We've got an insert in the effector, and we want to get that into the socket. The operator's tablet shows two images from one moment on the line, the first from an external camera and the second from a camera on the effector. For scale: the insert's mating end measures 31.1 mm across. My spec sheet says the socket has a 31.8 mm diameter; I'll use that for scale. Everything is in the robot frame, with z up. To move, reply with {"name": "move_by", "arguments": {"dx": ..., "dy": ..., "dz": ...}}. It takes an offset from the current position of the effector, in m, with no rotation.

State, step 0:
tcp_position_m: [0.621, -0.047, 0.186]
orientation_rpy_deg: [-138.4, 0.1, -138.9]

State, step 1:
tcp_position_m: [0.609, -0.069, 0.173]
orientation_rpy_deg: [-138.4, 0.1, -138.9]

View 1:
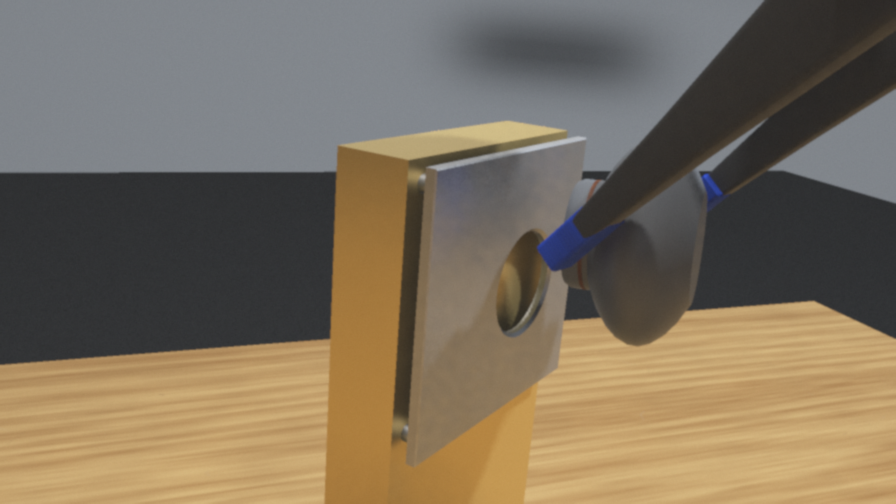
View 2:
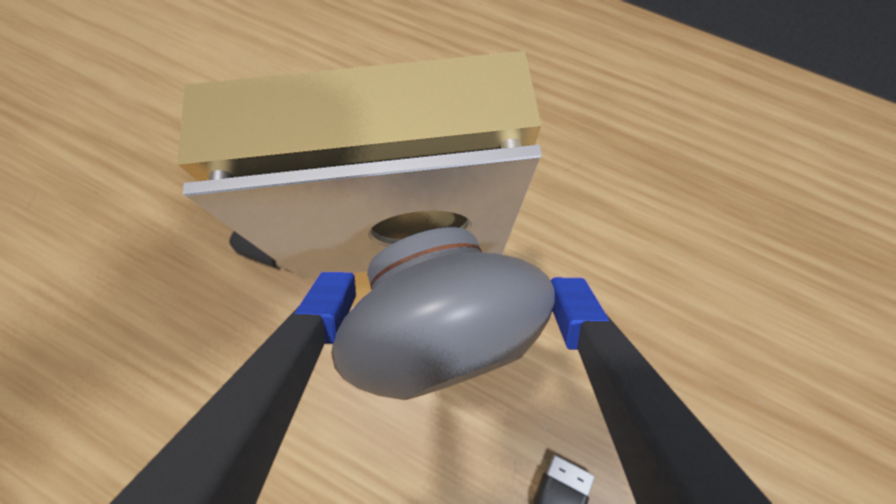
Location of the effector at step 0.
[0.621, -0.047, 0.186]
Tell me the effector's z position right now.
0.173
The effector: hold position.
{"name": "move_by", "arguments": {"dx": 0.000, "dy": 0.000, "dz": 0.000}}
